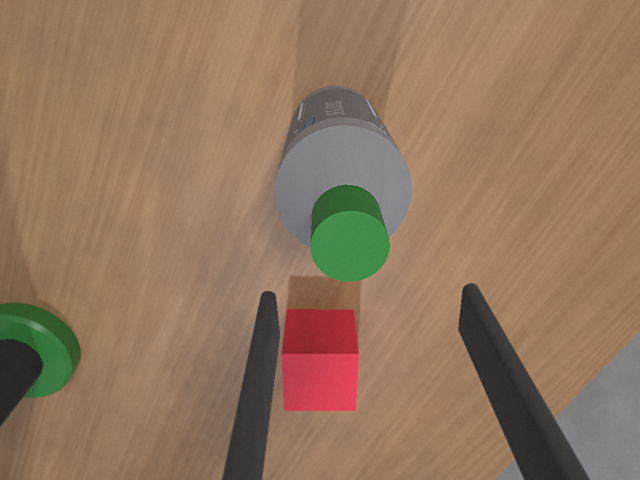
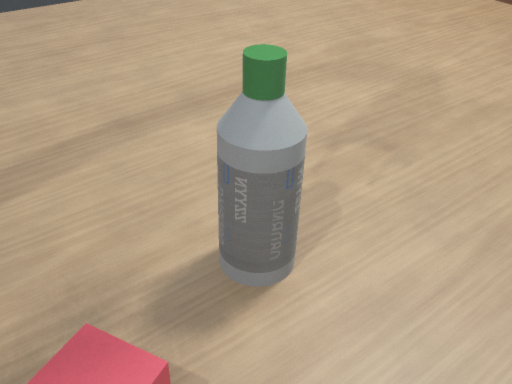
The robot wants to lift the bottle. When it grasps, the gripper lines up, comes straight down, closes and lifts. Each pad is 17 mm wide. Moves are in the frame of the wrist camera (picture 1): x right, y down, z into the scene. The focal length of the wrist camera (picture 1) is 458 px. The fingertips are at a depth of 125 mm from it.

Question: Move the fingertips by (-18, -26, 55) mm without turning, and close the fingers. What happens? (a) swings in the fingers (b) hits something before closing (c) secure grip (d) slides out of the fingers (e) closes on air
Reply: b

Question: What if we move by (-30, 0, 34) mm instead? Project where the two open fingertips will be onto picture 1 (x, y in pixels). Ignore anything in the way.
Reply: (202, 298) and (343, 292)

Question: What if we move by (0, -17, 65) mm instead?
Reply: (292, 247) and (411, 242)

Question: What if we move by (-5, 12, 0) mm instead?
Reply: (259, 356) and (439, 350)

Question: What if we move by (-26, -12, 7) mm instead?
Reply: (189, 267) and (359, 260)
